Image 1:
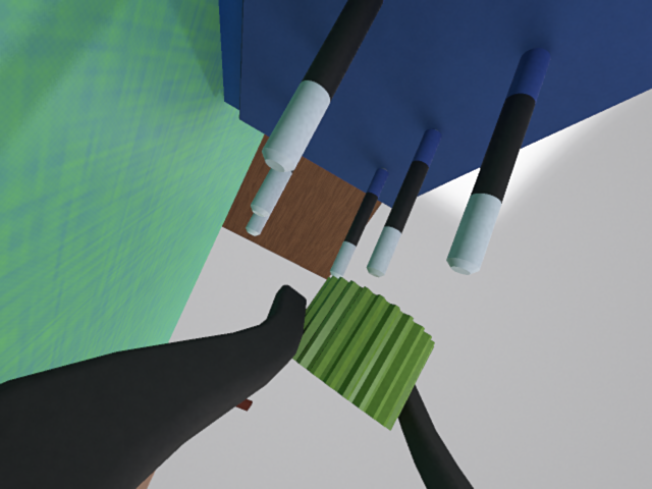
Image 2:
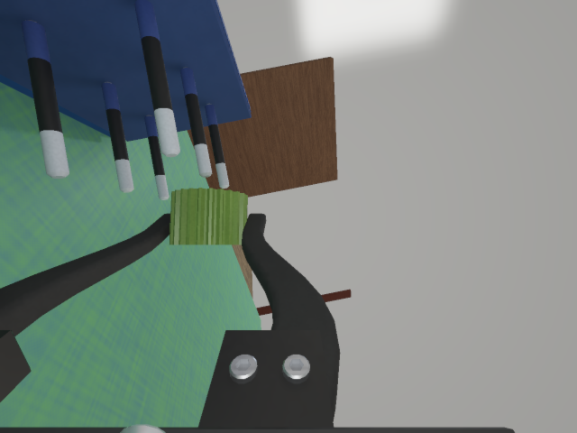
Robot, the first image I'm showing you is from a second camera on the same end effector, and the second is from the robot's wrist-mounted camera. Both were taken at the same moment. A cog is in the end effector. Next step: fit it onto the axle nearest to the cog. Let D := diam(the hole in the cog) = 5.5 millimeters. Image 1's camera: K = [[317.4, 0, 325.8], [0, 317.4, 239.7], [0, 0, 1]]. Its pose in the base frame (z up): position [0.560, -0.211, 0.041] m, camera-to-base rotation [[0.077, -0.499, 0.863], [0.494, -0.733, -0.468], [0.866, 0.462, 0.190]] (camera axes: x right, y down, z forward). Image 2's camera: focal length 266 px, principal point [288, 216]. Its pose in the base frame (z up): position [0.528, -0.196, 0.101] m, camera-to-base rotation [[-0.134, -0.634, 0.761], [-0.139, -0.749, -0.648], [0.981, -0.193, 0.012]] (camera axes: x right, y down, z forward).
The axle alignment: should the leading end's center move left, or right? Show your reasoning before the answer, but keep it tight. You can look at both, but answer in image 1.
Leading end at [377, 312], axle at [373, 274]
Gap along the axis ≈ 9.1 mm
Pushed straight on, it lands at [391, 278]
Its miss has a component of 17.4 px right
Scale that way ≈ 4.03 px/mm
Offset = 17.4 / 4.03 = 4.3 mm
Final answer: Left

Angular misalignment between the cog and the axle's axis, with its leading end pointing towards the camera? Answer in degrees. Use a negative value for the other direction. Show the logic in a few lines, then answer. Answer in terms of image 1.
If it were straight, the cog would be seen about 84° from end-on
It's seen about 77° from end-on
Its back end leans 84 - 77 = 7° towards the camera, so its leading end points away from the camera
Final answer: -7

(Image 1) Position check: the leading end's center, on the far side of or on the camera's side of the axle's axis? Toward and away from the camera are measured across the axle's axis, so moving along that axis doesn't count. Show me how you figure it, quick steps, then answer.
Image 1: leading end at [377, 312], axle at [373, 274]
Image 2: leading end at [211, 195], axle at [206, 176]
Let g be the gap along the axis, d the offset away from image 1's camera, and s the offset to the right in image 1
s ≈ 4.3 mm
In image 1 it looks 7.9 mm out along the axis: 0.98 g + 0.2 d - 0.01 s = 7.9
In image 2 it looks 0.5 mm across the axis (right is positive): 0.62 d + 0.79 s = 0.5
Solving: g = 9.1 mm, d = -4.7 mm
Final answer: Camera's side

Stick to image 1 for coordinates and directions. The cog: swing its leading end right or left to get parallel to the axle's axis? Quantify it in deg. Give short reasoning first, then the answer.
Leading end at [377, 312]
10 mm back along its center line: [355, 349]
If it were straight, that would be at [360, 352]
The difference has a component of 6.9 px left
At about 4.47 px/mm, that's 6.9 / 4.47 = 1.5 mm
Its back end leans asin(1.5 / 10) = 9° that way, so its leading end points right
Final answer: 9° left
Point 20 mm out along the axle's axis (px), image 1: [343, 347]
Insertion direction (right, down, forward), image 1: [0.42, -0.88, 0.23]
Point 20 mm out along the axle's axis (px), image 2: [215, 223]
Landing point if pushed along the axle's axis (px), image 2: [206, 172]
